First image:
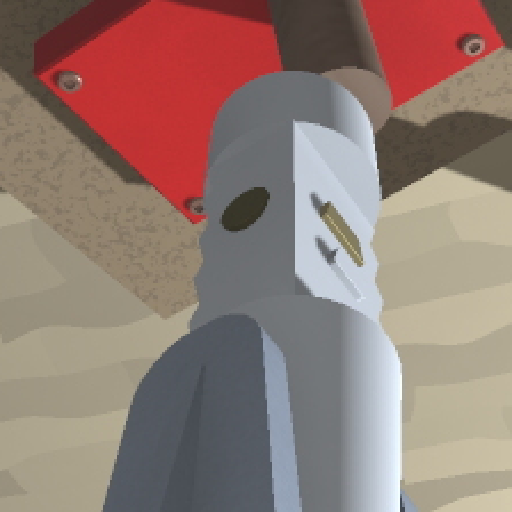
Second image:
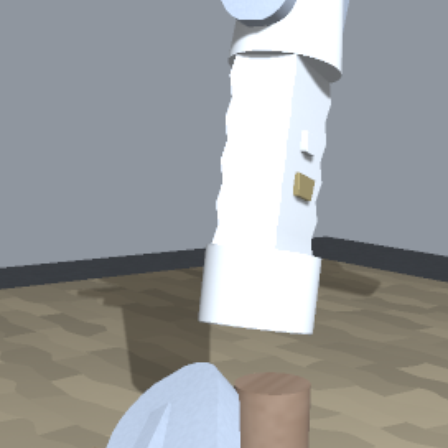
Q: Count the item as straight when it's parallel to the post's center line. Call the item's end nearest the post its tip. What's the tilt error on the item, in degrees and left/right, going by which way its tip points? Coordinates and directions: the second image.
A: 5.5° left

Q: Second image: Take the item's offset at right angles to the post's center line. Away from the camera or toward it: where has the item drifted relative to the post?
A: Away from it

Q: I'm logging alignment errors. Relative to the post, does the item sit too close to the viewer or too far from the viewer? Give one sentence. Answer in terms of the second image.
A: It sits too far from the viewer.

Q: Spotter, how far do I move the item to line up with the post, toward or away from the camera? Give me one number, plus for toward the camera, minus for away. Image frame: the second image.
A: +10.2 mm

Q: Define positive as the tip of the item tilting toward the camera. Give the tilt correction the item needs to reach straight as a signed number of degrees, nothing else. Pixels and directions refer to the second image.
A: -12.5

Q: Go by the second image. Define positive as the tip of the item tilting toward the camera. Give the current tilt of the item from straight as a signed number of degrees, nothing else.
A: 12.5

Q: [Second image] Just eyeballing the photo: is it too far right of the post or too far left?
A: It's too far left.

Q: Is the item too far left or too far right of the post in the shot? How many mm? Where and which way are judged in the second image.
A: Left, 4.5 mm
